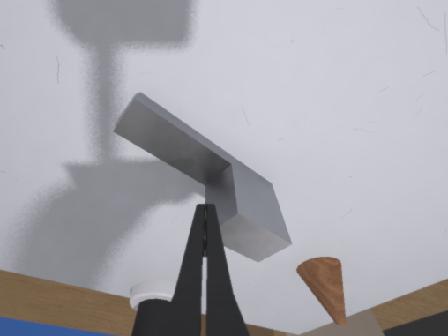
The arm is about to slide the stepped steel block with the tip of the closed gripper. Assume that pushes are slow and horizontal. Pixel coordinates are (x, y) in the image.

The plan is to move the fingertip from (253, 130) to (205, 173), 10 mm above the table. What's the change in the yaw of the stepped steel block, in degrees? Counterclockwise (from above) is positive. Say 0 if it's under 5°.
28
